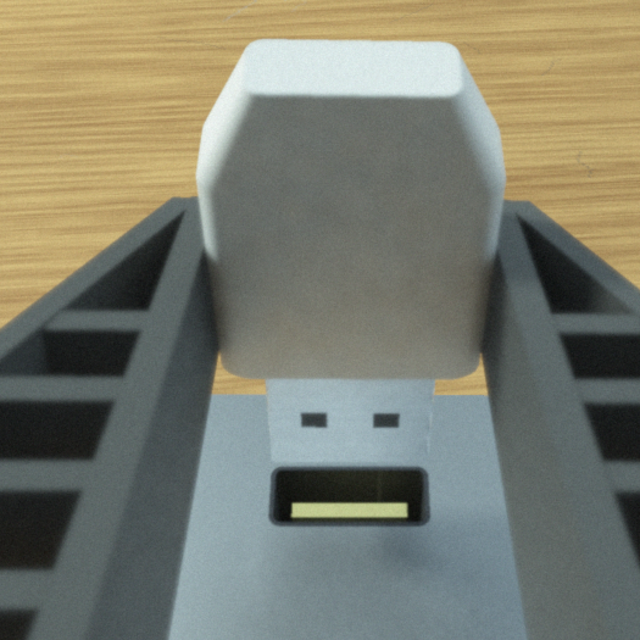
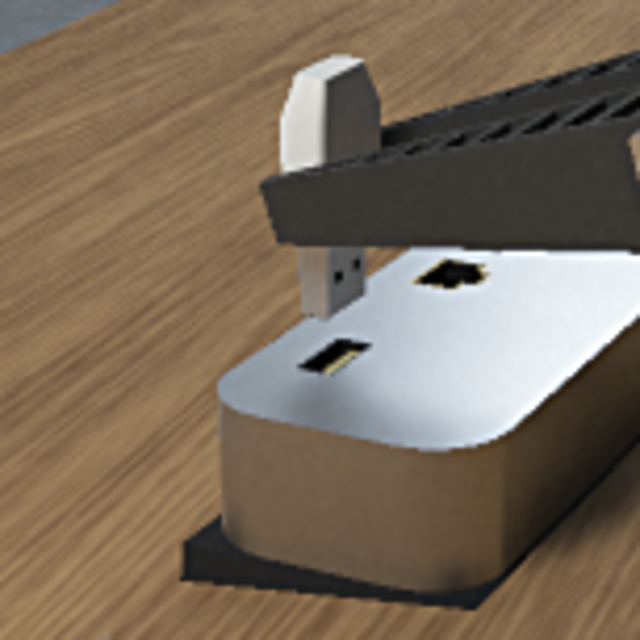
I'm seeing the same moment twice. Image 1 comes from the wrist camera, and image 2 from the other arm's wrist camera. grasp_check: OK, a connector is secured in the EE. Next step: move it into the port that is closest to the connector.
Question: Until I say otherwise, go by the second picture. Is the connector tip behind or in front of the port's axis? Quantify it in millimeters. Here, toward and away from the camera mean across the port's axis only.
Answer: 0.0 mm
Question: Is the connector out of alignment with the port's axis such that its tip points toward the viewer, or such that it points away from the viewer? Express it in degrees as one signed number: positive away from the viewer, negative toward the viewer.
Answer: 0
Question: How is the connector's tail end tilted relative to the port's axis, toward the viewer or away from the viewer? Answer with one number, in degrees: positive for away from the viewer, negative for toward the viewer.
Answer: 0
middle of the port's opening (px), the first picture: [349, 495]
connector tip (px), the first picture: [350, 440]
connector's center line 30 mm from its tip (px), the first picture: [352, 140]
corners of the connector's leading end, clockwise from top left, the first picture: [274, 416], [425, 417], [427, 464], [271, 463]
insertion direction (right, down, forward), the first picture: [-0.03, 0.66, 0.75]
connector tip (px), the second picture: [334, 305]
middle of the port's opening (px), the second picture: [334, 356]
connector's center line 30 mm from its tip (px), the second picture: [330, 103]
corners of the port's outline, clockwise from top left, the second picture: [298, 368], [339, 339], [370, 345], [329, 374]
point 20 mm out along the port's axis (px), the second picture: [332, 226]
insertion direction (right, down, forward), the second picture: [-0.05, 0.89, 0.46]
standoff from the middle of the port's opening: 8.0 mm
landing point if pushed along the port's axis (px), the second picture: [335, 356]
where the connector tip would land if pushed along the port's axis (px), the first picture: [349, 496]
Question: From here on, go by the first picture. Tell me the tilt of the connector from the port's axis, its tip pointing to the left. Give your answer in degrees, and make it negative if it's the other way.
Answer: 0
